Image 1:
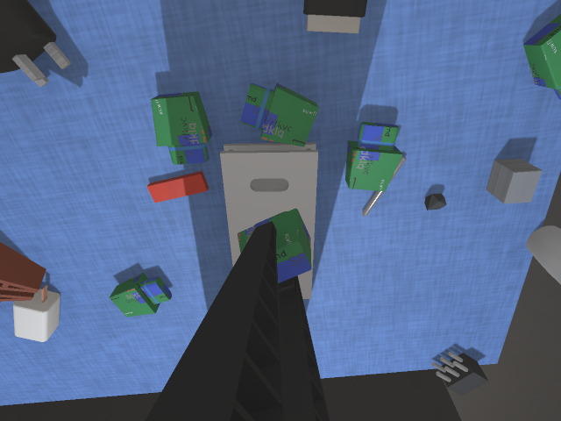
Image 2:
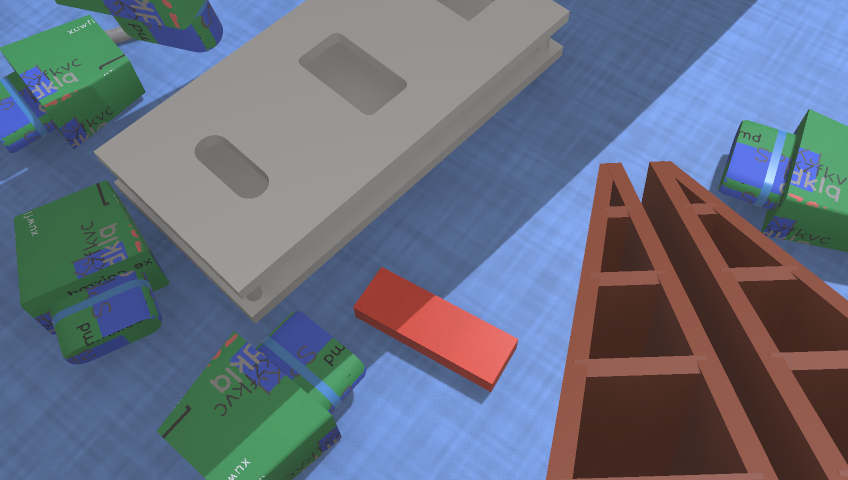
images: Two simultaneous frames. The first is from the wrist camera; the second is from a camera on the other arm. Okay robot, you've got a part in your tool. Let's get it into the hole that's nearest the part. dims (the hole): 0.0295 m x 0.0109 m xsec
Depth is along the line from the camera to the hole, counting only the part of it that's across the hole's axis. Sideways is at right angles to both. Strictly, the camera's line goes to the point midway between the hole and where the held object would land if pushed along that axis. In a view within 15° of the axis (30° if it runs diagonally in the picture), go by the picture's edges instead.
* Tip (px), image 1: [273, 223]
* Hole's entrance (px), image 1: [269, 185]
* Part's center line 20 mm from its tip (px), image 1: [274, 239]
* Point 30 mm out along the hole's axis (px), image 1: [268, 204]
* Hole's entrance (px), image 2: [231, 166]
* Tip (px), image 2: [174, 31]
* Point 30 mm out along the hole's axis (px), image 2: [204, 101]
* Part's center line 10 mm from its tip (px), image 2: [155, 2]
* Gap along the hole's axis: 52.8 mm
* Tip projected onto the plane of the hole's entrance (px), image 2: [227, 156]
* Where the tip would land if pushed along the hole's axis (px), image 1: [274, 186]

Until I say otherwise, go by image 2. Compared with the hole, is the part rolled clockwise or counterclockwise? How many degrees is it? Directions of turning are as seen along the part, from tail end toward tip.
23° counterclockwise

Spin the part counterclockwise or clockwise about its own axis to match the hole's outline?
Clockwise

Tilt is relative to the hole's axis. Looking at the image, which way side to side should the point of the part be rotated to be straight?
Left

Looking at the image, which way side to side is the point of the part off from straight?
Right

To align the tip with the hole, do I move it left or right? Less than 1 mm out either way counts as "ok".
ok

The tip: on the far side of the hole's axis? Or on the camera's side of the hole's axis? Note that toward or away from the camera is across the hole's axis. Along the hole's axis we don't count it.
Far side

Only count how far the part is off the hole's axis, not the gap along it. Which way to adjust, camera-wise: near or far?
Near.
